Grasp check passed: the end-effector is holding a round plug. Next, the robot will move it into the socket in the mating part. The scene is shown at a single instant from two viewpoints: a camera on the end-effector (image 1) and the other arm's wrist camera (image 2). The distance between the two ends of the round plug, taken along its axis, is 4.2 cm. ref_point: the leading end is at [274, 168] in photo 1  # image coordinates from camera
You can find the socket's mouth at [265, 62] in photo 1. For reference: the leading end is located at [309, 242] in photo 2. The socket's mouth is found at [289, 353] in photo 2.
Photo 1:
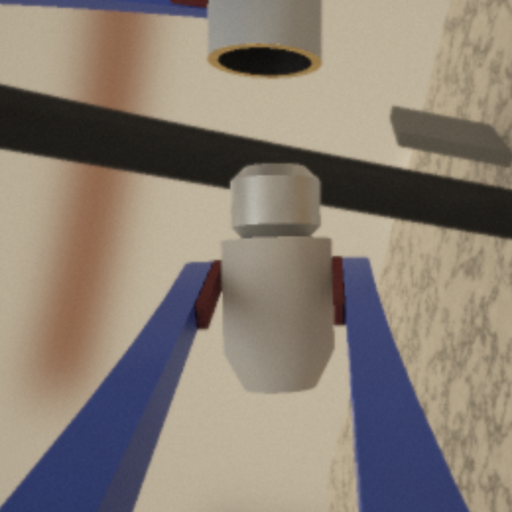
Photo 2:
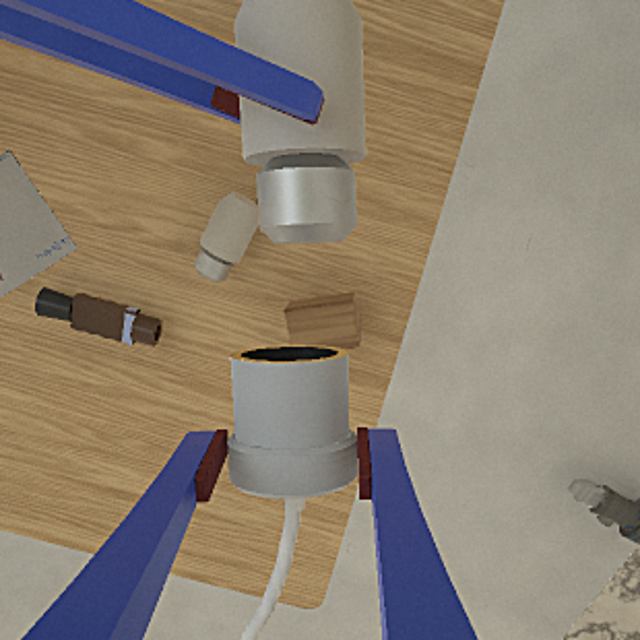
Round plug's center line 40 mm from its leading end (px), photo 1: [280, 375]
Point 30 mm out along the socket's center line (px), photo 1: [263, 220]
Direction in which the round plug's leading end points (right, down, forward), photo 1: [-0.03, -1.00, 0.05]
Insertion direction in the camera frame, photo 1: [0.01, -1.00, 0.02]
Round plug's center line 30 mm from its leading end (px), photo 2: [300, 58]
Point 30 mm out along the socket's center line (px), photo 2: [283, 180]
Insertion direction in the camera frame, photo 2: [0.01, 0.97, 0.25]
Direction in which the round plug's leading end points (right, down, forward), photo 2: [0.04, 0.98, 0.21]
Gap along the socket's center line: 20 mm
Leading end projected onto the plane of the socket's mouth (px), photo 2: [312, 352]
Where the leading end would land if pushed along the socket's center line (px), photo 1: [275, 68]
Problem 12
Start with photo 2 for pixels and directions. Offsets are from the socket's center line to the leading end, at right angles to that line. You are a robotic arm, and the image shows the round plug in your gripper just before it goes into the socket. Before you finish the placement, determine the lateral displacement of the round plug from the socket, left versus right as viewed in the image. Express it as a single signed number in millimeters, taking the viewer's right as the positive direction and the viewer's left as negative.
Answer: +4 mm
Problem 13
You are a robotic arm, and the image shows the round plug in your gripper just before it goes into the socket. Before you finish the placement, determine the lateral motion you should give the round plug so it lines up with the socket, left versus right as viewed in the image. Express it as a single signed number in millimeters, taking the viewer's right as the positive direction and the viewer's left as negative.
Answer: -4 mm
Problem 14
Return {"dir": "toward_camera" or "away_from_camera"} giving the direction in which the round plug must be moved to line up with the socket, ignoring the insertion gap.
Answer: {"dir": "toward_camera"}
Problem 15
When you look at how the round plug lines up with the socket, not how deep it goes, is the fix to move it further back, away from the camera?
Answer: No
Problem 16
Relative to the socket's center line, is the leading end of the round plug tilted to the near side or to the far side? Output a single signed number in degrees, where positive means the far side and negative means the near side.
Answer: -2
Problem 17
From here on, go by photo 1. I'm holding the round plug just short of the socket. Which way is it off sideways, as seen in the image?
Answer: Right.
